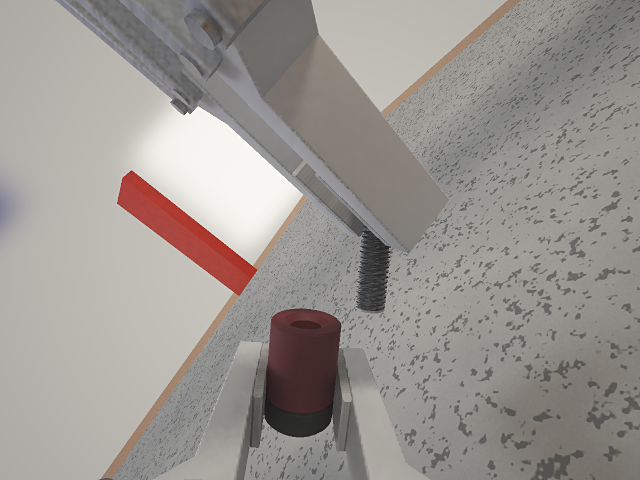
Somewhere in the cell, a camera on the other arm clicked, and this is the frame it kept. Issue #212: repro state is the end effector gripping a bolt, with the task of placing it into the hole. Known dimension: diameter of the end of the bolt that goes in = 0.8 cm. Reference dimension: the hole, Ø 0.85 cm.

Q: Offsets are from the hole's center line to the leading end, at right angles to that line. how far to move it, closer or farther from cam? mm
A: farther, 4 mm

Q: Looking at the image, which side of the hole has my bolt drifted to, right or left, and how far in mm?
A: Right, 16 mm
